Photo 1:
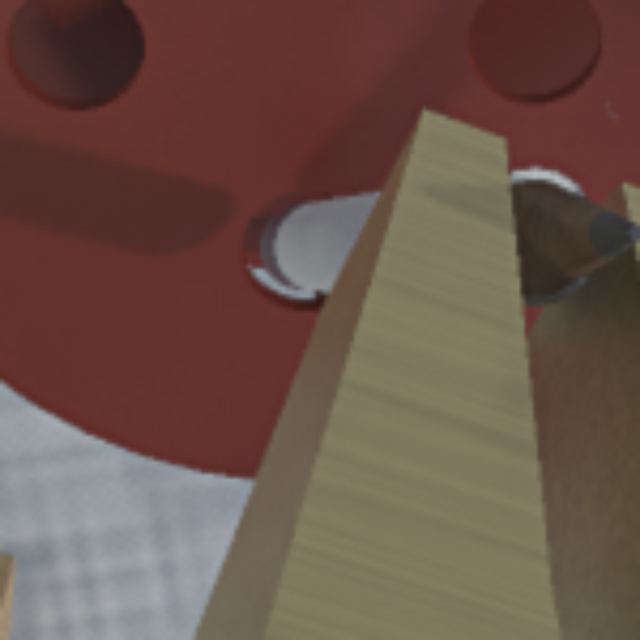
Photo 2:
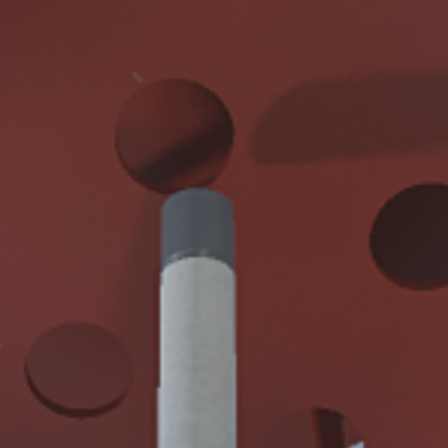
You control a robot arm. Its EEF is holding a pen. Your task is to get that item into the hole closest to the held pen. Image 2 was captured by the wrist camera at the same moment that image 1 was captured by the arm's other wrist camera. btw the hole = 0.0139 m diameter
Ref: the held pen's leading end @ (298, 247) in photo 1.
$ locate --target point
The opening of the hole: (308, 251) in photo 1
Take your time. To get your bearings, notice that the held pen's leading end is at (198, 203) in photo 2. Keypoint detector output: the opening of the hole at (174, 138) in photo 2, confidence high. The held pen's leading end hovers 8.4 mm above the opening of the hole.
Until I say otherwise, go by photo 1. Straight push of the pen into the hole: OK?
Not yet. Tilt the pen's tail end 10° left and 31° farther from the camera, pivoting on its leading end. Shift the pen 5.3 mm farther from the camera. Then slide it straight in.
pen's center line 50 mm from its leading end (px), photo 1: (416, 242)
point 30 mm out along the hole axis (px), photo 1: (295, 427)
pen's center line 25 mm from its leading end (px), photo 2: (197, 399)
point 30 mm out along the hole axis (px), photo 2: (173, 239)
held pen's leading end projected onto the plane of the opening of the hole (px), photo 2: (197, 177)
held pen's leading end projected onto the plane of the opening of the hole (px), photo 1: (302, 204)
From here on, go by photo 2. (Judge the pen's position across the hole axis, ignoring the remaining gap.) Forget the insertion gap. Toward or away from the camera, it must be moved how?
Toward the camera
